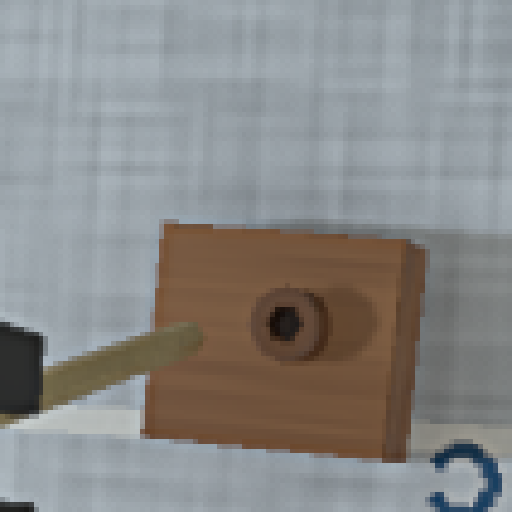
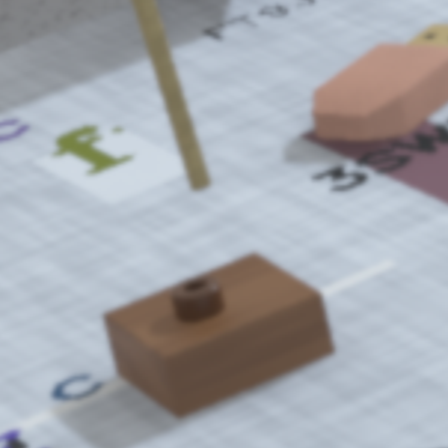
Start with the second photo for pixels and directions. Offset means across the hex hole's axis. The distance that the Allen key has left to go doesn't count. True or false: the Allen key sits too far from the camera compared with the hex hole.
True

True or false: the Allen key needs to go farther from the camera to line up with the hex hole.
False

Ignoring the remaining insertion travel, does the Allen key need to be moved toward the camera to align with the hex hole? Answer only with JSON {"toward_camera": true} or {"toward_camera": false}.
{"toward_camera": true}

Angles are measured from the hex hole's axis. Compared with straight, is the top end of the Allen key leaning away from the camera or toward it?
Away

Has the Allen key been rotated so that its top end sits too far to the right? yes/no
no

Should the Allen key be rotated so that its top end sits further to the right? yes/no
yes

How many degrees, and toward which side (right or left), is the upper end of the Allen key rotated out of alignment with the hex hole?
4° to the left

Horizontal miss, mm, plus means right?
4.4 mm
